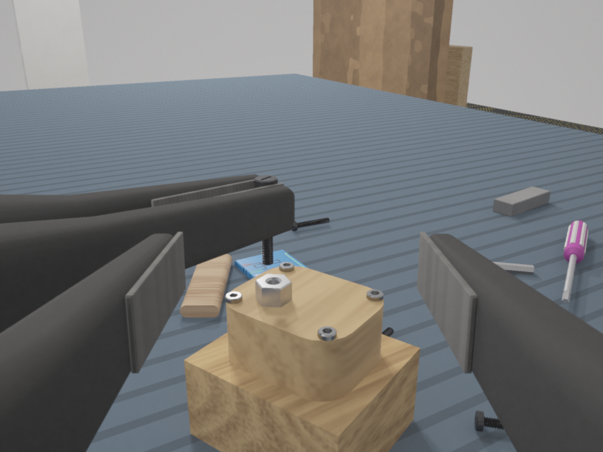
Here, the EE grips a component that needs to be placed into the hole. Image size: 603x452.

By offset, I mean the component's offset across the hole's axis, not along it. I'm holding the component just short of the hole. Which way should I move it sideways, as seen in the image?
Right.

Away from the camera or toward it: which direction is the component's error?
Toward the camera.

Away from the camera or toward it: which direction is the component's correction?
Away from the camera.
